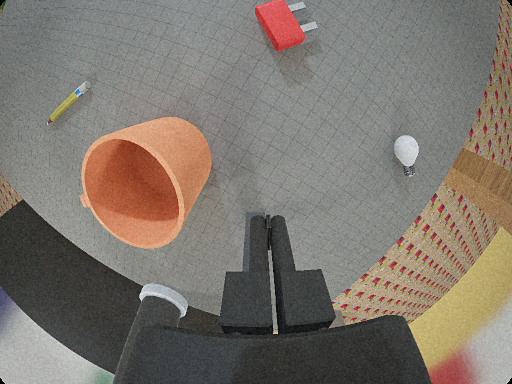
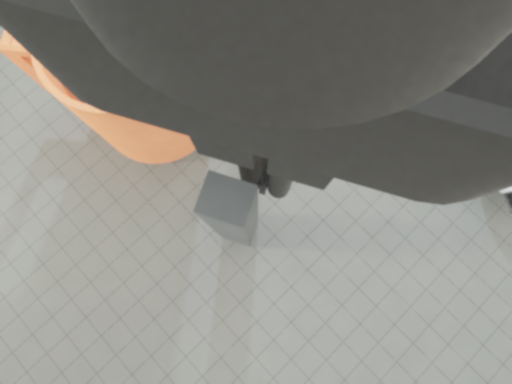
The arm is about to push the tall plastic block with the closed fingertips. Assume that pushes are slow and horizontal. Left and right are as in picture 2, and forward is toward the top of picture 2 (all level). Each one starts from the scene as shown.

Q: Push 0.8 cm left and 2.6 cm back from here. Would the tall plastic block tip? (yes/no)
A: yes

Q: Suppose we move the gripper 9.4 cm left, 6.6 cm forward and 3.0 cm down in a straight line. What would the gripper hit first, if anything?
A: The mug

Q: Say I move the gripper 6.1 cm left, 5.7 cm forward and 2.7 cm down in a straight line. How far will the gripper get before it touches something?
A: About 4.9 cm

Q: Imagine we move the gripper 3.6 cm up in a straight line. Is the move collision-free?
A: Yes
